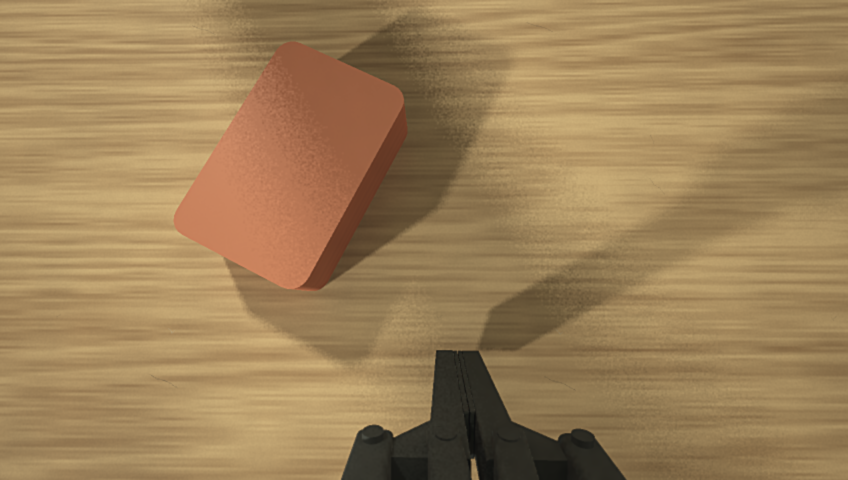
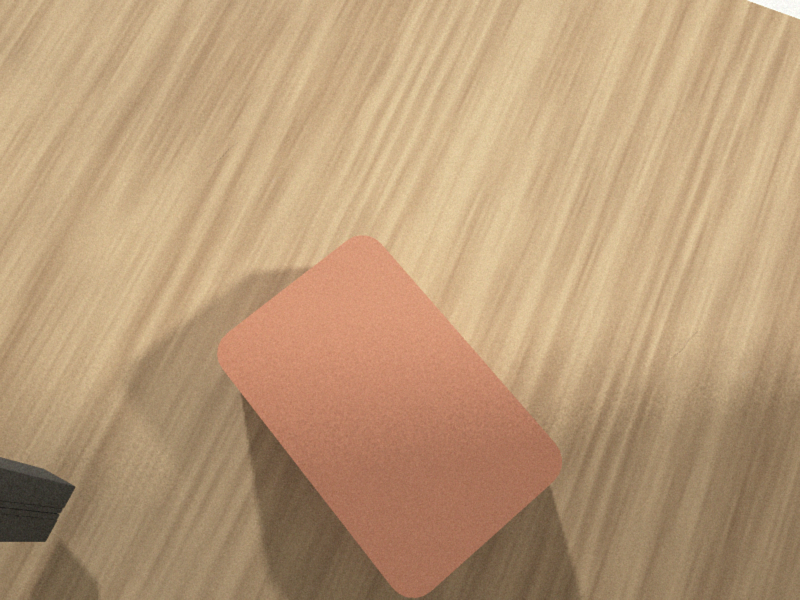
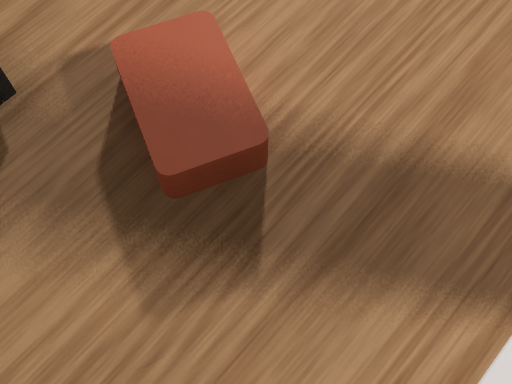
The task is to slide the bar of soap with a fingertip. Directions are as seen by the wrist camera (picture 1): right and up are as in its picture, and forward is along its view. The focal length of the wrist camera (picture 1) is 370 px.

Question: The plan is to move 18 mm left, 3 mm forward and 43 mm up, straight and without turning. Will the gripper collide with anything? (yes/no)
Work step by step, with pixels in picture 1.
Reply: Path of the gripper's tip: (457, 366) to (408, 246)
Height above the table: 10 mm to 15 mm
Nothing is in the way.
Answer: no

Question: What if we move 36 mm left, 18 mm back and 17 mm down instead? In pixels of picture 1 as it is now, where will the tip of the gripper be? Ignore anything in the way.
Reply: (345, 440)

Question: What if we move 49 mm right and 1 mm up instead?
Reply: (595, 363)
